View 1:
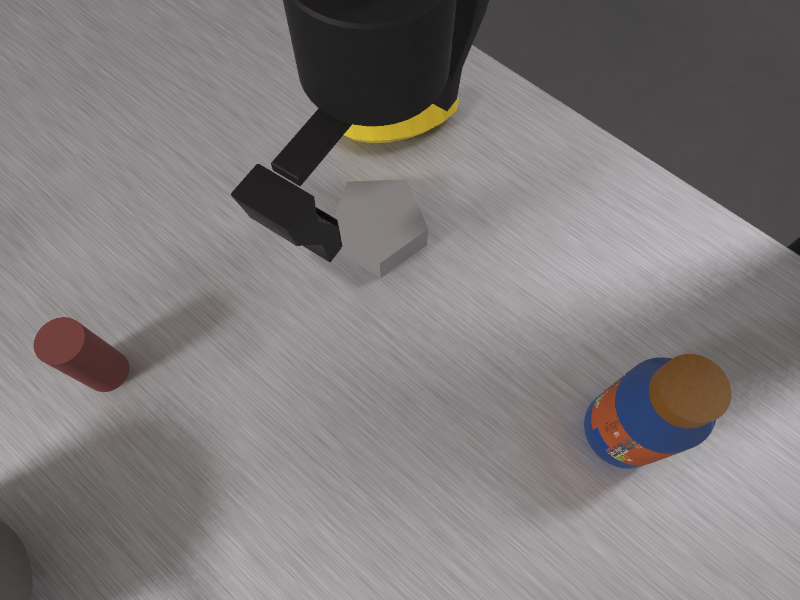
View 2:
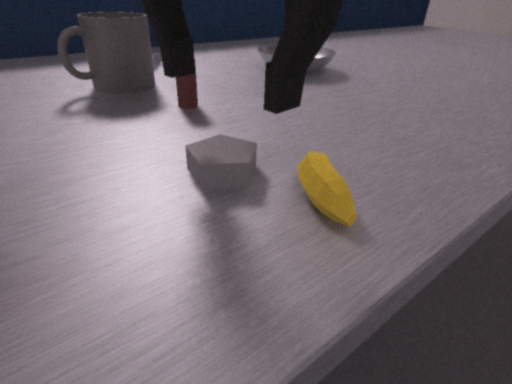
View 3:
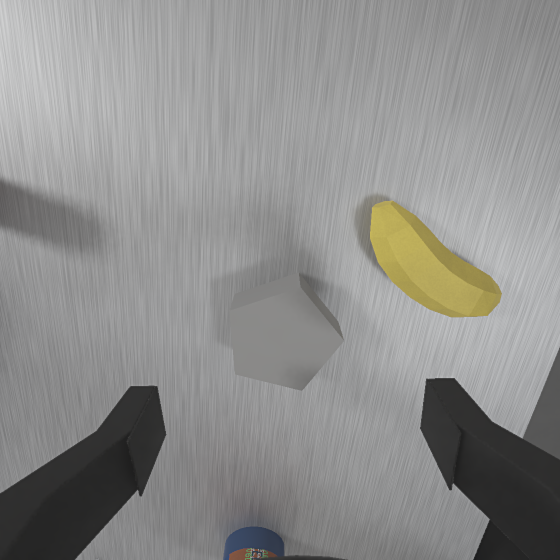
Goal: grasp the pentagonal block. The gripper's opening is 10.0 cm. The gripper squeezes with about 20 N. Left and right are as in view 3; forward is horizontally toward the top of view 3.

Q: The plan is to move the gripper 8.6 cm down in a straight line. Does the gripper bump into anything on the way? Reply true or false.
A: true
